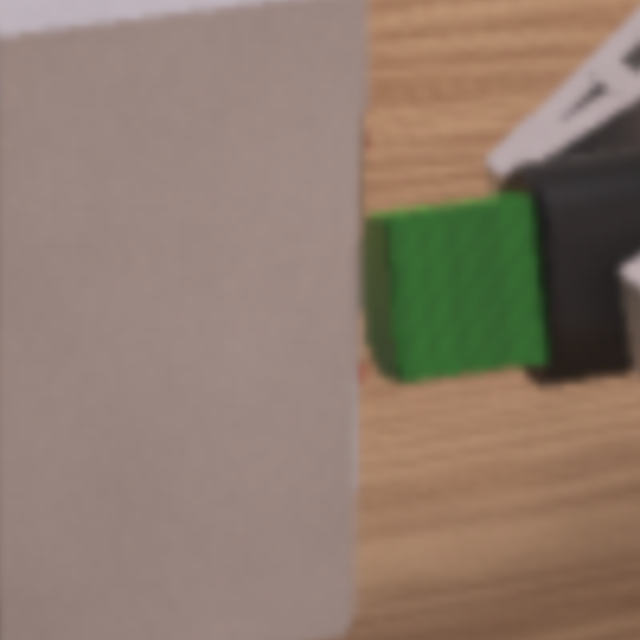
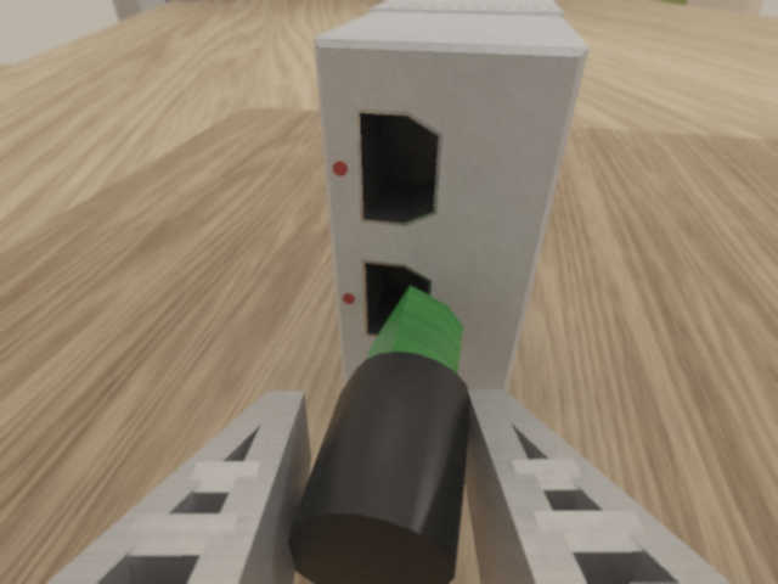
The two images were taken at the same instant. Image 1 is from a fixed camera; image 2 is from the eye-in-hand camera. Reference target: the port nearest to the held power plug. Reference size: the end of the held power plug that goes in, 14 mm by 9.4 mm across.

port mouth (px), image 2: [396, 304]
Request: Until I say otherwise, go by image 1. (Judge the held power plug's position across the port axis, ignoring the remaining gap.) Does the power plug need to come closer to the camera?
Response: Yes.
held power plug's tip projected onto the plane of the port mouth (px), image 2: [423, 308]
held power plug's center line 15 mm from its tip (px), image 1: [547, 273]
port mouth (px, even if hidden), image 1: [326, 330]
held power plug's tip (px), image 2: [417, 332]
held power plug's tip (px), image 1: [376, 297]
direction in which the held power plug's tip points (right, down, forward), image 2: [0.20, -0.60, 0.78]
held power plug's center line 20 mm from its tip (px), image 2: [390, 452]
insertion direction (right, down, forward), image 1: [-0.90, 0.07, -0.43]
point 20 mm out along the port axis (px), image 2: [365, 404]
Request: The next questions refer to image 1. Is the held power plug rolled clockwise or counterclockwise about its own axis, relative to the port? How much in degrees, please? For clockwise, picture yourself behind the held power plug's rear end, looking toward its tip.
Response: 24.9 degrees clockwise
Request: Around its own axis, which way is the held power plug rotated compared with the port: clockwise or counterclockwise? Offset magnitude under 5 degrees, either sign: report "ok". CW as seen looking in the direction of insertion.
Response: clockwise
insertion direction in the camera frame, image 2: [0.20, -0.59, 0.78]
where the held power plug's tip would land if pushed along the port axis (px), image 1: [311, 307]
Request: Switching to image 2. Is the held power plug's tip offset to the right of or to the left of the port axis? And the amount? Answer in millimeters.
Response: 4.2 mm right
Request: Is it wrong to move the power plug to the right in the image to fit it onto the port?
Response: Yes
